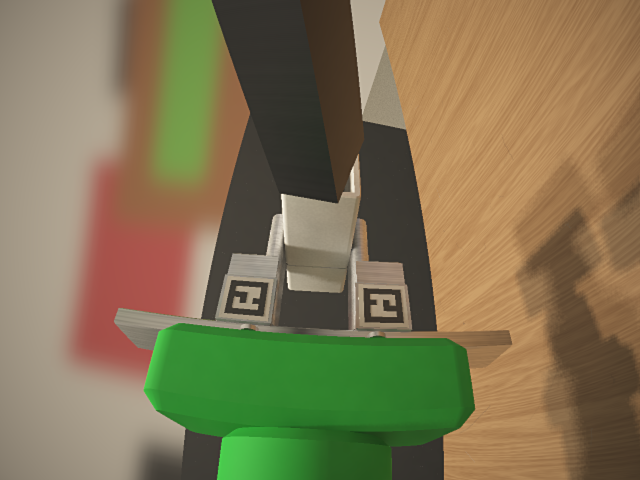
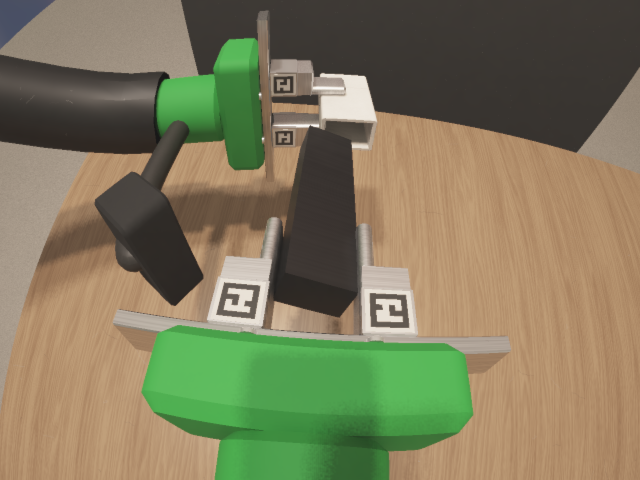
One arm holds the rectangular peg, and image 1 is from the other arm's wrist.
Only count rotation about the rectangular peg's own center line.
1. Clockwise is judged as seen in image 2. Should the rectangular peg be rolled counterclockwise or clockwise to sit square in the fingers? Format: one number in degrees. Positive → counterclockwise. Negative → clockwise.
+18
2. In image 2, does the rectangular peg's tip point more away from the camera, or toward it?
away
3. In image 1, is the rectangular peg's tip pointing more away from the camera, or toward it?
away
